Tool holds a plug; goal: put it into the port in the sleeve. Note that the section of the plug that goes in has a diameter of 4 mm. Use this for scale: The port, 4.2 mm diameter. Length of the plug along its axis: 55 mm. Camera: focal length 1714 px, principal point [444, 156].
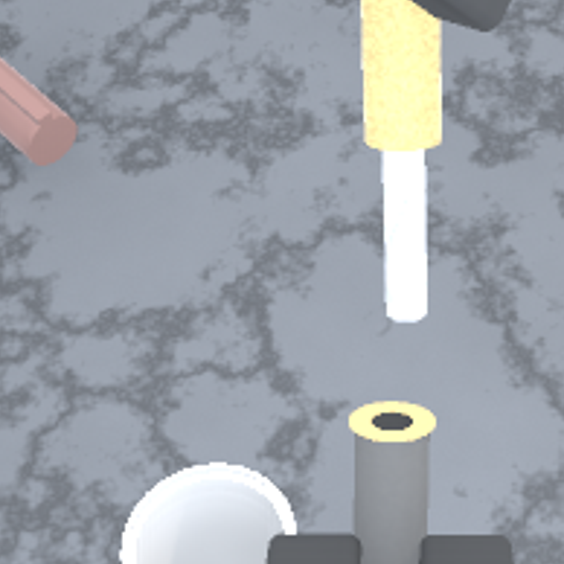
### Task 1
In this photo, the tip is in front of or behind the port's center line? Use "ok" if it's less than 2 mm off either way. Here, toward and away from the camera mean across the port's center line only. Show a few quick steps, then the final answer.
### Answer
Tip at [407, 317], port at [392, 421]
Gap along the axis ≈ 11.9 mm
Pushed straight in, it lands at [405, 428]
Its miss has a component of 7.1 px toward the viewer
Scale that way ≈ 4.64 px/mm
Offset = 7.1 / 4.64 = 1.5 mm
Final answer: ok
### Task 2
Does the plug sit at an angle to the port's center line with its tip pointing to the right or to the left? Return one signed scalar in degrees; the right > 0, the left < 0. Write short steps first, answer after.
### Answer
Tip at [407, 317]
20 mm back along its center line: [402, 119]
If it were straight, that would be at [410, 119]
The difference has a component of 7.4 px to the left
At about 10.74 px/mm, that's 7.4 / 10.74 = 0.7 mm
Its rear end leans asin(0.7 / 20) = 2° that way, so its tip points to the right
Final answer: 2
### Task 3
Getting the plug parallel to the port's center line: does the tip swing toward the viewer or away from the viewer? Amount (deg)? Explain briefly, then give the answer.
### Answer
Tip at [407, 317]
20 mm back along its center line: [402, 119]
If it were straight, that would be at [410, 119]
The difference has a component of 0.5 px away from the viewer
At about 3.13 px/mm, that's 0.5 / 3.13 = 0.2 mm
Its rear end leans asin(0.2 / 20) = 1° that way, so its tip points toward the viewer
Final answer: Away, 1 degree
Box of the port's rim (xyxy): [371, 412, 413, 431]
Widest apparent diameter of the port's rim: 42 px
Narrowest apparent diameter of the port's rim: 19 px
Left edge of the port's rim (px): [371, 421]
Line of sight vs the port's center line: 63 degrees
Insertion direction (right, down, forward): [-0.02, 0.95, 0.31]
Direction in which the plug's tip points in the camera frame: [0.01, 0.95, 0.30]
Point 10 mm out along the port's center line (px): [393, 329]
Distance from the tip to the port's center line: 2.0 mm
